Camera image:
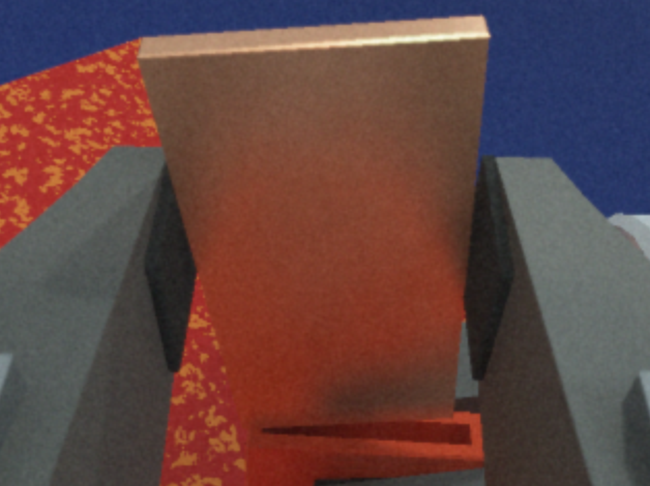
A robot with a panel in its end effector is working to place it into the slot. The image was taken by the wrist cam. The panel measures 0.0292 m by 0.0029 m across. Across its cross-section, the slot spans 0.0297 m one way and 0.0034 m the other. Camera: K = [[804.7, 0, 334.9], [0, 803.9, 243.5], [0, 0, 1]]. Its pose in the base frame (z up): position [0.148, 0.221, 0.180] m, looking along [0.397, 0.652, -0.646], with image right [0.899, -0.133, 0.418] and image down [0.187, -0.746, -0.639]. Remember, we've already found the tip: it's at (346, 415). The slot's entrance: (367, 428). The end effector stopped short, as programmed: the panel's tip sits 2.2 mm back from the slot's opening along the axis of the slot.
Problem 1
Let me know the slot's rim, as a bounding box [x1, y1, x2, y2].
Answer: [261, 411, 472, 445]

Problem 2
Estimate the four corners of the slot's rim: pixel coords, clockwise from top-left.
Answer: (263, 411), (469, 424), (472, 445), (261, 433)

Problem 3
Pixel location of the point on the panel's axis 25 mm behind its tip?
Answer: (336, 304)

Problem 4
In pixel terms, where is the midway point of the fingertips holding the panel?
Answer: (331, 208)

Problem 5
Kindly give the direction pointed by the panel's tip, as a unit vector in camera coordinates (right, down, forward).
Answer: [0.06, 0.67, 0.74]

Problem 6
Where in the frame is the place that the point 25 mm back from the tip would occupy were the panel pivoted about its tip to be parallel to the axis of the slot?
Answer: (367, 306)

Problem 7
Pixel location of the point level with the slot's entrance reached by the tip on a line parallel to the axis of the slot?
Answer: (345, 423)

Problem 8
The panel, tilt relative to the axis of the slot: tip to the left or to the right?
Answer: right

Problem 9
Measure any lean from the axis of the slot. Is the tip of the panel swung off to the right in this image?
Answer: Yes.

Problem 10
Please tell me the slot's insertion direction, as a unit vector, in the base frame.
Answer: [0.34, 0.00, -0.94]

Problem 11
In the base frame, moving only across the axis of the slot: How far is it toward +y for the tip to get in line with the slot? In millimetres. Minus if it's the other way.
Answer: -1.1

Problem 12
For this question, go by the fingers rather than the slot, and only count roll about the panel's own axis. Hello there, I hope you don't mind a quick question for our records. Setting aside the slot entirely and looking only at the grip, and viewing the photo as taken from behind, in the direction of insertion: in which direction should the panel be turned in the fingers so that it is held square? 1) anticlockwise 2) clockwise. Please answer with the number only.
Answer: 2

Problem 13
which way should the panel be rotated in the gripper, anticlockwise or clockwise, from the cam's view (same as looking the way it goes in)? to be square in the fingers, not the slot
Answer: clockwise

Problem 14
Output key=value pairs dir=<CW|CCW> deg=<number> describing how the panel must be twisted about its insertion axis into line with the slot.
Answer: dir=CW deg=2

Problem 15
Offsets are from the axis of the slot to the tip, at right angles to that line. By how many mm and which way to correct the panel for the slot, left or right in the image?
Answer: 3.2 mm right

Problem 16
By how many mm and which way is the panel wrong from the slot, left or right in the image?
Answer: 3.2 mm left

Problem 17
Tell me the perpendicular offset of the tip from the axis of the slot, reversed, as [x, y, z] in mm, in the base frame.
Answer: [2.8, -1.1, 1.0]

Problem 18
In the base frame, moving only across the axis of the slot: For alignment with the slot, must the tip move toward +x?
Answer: yes

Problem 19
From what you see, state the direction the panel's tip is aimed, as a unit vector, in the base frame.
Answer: [0.47, -0.03, -0.88]
